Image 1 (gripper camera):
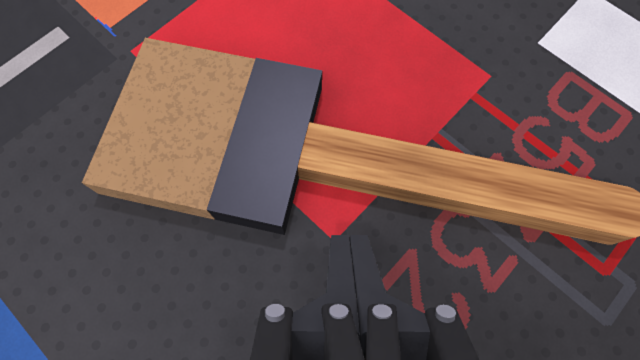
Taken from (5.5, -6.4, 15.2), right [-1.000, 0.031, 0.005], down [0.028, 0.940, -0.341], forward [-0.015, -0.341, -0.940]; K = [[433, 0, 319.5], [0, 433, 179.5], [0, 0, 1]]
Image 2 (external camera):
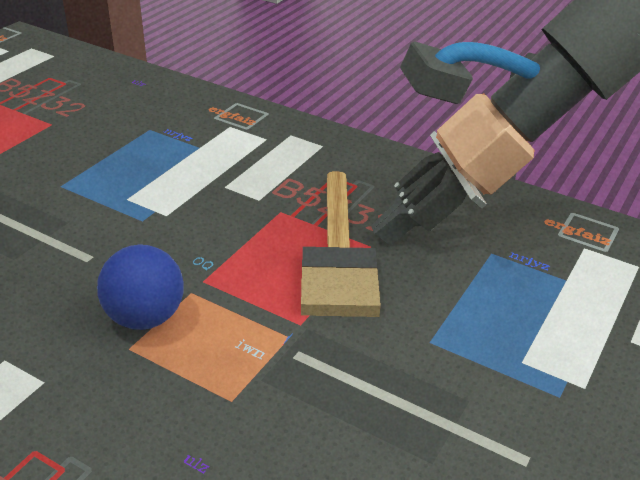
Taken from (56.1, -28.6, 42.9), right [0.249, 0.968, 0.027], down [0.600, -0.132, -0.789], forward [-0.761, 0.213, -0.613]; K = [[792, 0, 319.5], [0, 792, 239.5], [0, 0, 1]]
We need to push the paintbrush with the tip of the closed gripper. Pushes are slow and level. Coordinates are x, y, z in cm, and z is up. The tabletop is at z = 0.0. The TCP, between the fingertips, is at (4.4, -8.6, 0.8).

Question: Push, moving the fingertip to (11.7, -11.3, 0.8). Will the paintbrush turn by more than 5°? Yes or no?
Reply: No
